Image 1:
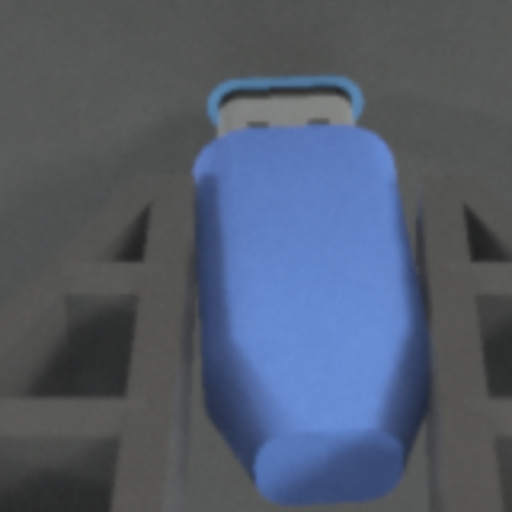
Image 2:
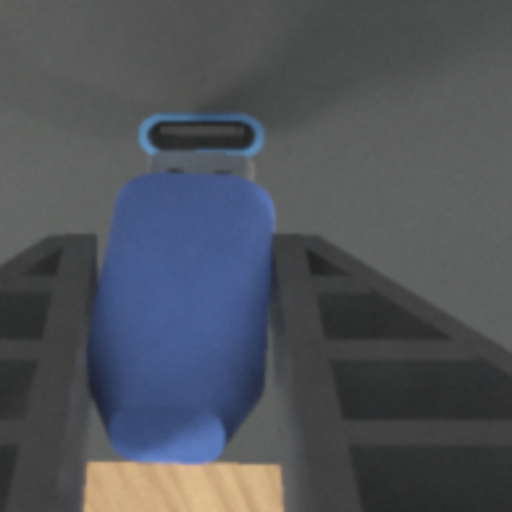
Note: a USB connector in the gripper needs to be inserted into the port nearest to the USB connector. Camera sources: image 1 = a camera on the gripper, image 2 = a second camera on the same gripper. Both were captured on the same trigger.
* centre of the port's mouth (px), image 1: (285, 104)
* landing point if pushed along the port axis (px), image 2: (202, 146)
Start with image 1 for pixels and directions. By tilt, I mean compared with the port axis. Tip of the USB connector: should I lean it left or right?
Right.
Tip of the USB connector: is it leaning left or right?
Left.
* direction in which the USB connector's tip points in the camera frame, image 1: [-0.08, -0.50, 0.86]
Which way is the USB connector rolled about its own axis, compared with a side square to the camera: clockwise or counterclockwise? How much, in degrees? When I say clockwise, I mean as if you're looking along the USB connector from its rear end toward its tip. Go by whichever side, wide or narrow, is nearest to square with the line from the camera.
clockwise, 5.6°
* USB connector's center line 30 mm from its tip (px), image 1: (327, 452)
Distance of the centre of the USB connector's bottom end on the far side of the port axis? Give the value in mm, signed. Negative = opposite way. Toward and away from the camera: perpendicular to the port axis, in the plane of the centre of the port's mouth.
-1.0
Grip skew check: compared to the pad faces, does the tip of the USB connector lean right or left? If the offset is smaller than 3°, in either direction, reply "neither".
left
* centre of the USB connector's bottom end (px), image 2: (201, 163)
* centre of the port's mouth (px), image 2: (201, 135)
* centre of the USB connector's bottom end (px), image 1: (284, 112)
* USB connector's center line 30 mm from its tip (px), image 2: (168, 424)
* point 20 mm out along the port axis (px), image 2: (192, 290)
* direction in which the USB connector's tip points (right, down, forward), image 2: [0.08, -0.60, 0.80]
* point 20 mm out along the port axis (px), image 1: (295, 305)
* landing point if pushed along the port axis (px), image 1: (283, 91)
